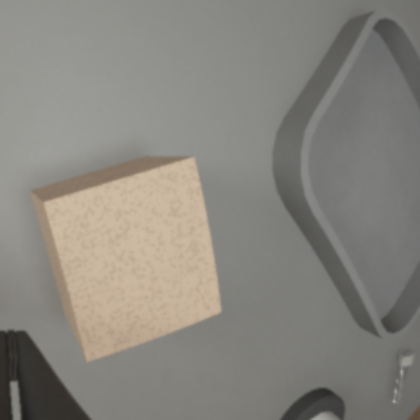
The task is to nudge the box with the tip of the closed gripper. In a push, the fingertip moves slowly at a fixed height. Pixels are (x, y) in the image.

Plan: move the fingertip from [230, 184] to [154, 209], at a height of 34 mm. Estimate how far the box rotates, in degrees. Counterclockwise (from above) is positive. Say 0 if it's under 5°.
13
